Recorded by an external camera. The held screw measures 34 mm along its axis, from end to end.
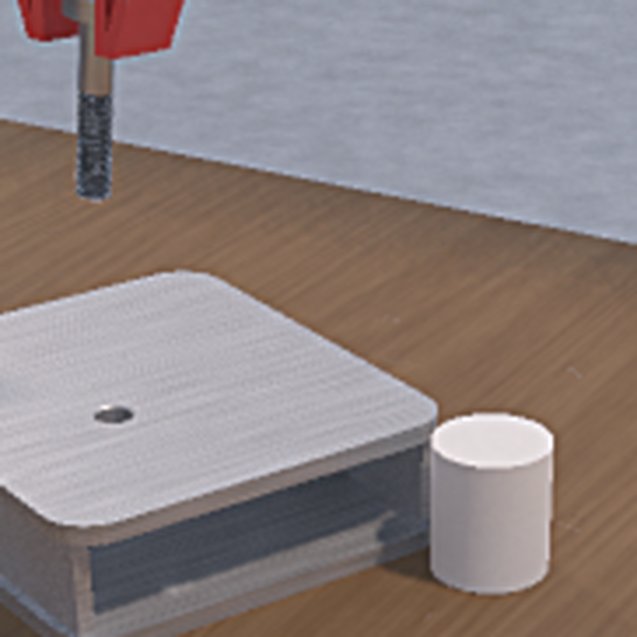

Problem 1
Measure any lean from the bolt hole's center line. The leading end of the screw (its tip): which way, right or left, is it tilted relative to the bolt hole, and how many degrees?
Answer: Left, 5°
